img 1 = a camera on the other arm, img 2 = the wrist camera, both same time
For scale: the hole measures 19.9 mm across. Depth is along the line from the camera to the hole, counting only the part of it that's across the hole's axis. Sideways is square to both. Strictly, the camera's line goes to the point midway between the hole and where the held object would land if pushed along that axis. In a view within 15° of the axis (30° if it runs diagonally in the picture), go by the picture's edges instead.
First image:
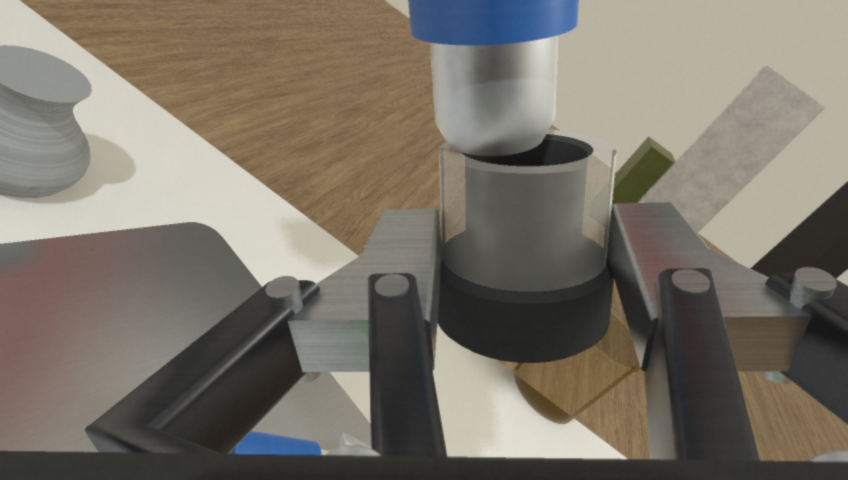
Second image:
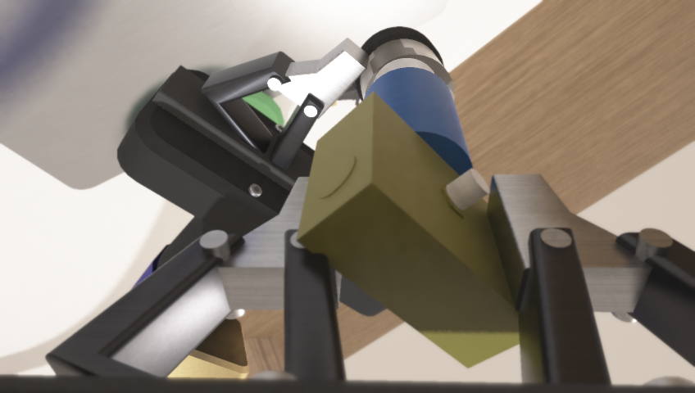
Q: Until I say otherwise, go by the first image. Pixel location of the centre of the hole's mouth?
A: (525, 148)
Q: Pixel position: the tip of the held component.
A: (494, 137)
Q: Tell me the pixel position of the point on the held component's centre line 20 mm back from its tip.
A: (492, 12)
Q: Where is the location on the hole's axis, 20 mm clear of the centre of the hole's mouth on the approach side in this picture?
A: (529, 18)
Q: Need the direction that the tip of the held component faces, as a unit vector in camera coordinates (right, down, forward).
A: [0.07, 0.87, 0.49]
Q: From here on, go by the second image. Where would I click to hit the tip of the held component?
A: (404, 84)
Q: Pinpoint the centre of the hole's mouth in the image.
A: (409, 99)
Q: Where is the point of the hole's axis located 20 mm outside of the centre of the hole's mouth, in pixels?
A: (421, 125)
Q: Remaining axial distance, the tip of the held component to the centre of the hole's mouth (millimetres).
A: 1.2 mm
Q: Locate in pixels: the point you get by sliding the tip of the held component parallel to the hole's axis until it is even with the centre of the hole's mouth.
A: (403, 83)
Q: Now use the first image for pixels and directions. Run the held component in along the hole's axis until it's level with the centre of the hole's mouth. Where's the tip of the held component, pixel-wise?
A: (494, 144)
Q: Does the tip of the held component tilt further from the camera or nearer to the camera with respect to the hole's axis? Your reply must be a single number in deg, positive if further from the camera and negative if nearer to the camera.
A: 7
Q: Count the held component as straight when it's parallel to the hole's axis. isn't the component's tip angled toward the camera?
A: no
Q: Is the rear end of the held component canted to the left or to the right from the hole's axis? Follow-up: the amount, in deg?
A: left, 1 degree
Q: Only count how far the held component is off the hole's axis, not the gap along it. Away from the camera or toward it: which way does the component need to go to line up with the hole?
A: toward
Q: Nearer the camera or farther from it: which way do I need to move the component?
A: Nearer the camera.
